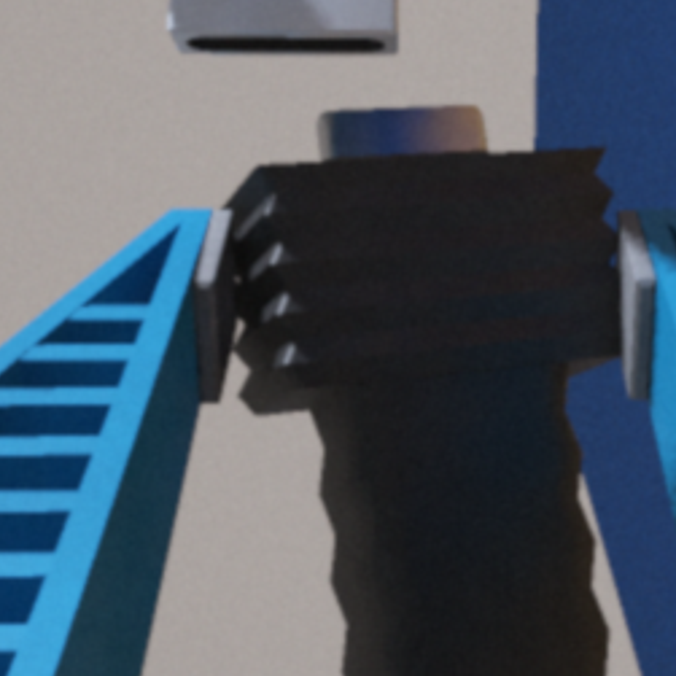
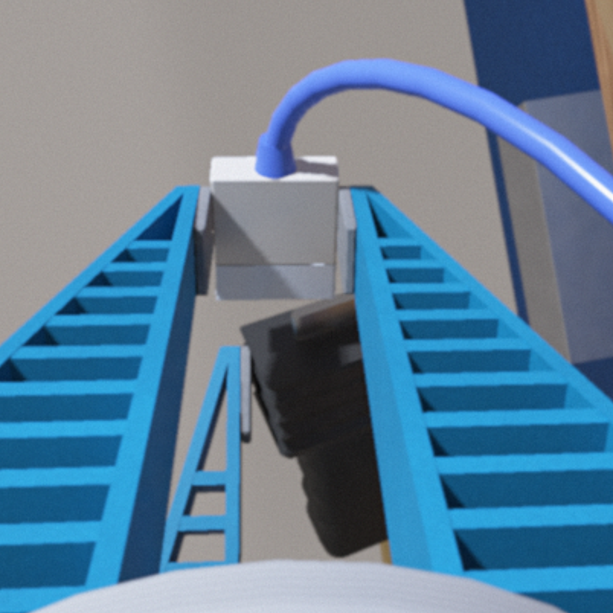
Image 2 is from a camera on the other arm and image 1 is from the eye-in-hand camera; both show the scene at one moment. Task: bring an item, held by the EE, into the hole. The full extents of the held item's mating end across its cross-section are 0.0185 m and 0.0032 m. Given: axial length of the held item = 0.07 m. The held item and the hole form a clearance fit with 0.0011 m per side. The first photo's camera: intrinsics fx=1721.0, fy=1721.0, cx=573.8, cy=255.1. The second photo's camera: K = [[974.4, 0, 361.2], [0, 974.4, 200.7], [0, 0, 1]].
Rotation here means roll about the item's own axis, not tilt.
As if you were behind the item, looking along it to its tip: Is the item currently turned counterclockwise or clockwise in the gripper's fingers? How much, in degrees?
18° clockwise
